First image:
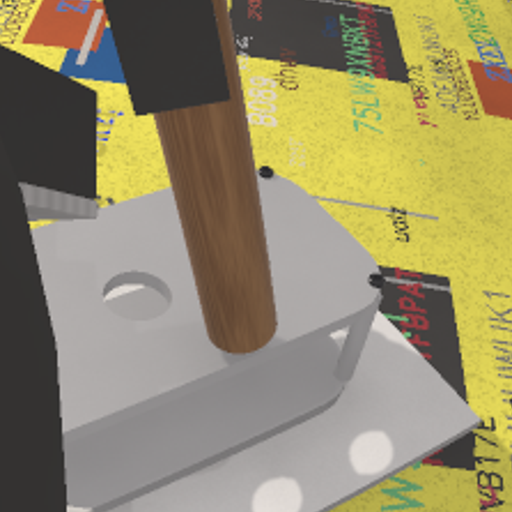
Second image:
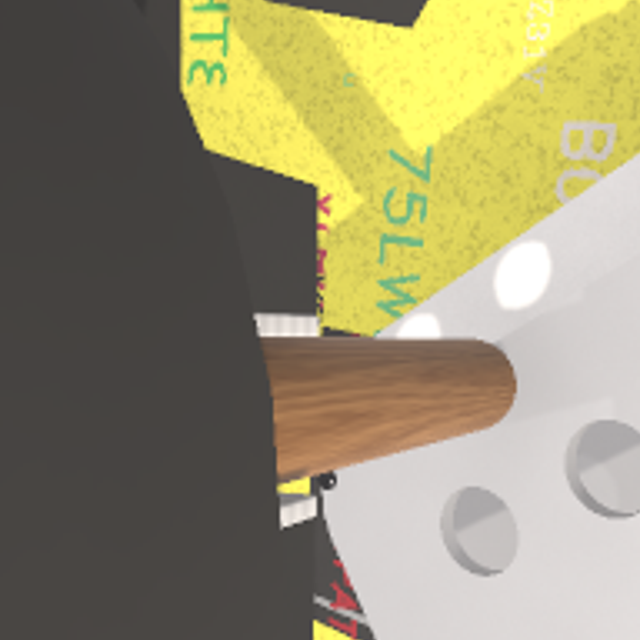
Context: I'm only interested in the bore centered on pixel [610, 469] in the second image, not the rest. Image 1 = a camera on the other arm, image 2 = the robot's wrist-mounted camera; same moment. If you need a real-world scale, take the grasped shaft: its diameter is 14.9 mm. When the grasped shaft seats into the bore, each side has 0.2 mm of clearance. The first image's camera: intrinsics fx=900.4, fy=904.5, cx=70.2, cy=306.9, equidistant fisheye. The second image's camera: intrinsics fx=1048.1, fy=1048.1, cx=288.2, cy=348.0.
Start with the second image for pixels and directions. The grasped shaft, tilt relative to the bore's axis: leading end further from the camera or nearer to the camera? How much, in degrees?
17° further
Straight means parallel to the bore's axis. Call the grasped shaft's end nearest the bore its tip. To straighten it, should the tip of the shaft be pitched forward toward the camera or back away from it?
The tip should be pitched forward toward the camera.
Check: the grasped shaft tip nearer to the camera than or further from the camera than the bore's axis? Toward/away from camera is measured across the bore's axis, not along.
further
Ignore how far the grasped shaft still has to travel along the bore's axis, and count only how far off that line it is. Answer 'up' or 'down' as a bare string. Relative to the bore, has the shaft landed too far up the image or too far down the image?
up
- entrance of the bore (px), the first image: [137, 295]
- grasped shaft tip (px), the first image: [241, 324]
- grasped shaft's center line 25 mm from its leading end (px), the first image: [226, 243]
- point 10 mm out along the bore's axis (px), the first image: [141, 261]
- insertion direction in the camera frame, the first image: [-0.03, 0.70, 0.71]
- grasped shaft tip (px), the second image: [470, 384]
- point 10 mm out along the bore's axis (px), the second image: [579, 481]
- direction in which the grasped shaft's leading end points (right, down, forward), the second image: [0.44, -0.01, 0.90]
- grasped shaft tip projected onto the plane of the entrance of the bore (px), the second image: [487, 380]
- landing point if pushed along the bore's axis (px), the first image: [237, 341]
